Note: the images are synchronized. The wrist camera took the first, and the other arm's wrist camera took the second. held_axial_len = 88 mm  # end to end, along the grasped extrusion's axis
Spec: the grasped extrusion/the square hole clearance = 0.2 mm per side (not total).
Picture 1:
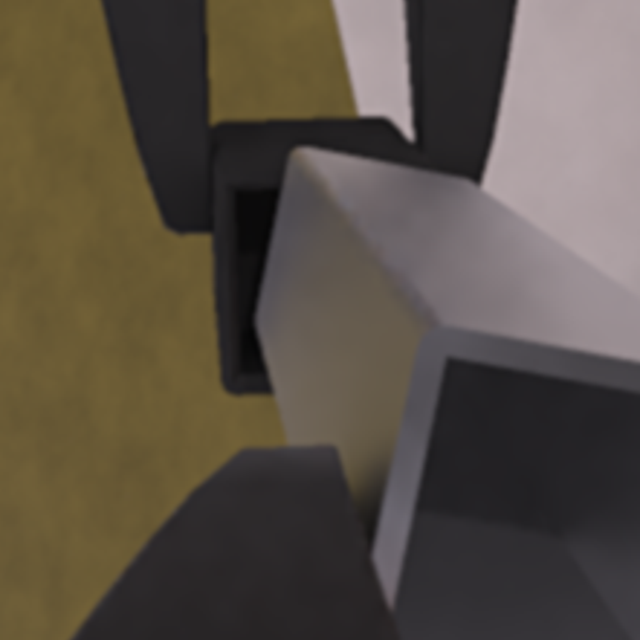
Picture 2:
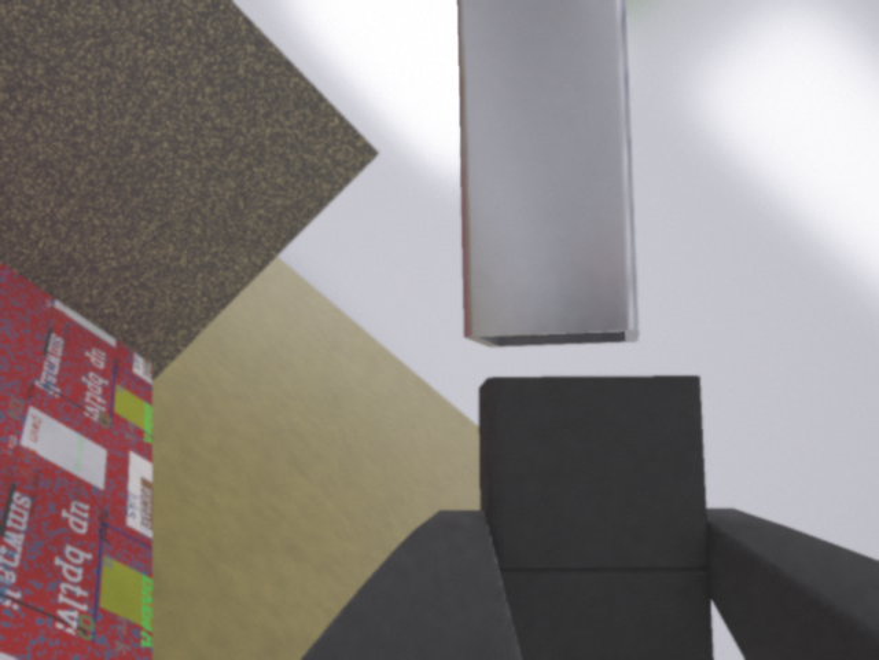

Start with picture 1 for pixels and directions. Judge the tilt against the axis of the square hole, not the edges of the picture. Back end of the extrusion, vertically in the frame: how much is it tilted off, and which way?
2.3°, up

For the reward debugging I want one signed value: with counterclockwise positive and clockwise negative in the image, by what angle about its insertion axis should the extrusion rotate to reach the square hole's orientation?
13.1°

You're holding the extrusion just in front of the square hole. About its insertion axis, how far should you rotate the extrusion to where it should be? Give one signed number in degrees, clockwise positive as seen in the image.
-13.1°

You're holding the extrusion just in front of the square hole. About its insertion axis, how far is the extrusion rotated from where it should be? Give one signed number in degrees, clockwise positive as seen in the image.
+13.1°

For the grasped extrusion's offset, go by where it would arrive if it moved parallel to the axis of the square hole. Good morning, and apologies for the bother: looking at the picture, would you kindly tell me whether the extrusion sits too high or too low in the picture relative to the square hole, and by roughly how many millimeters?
Too high, by 4 mm

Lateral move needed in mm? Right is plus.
-3 mm

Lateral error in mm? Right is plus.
3 mm

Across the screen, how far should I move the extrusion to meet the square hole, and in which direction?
3 mm to the left

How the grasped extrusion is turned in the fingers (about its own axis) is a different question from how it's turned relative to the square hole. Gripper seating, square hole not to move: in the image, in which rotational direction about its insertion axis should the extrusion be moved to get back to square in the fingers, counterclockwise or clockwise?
Counterclockwise

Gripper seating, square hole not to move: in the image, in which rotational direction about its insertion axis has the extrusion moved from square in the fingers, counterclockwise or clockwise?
Clockwise
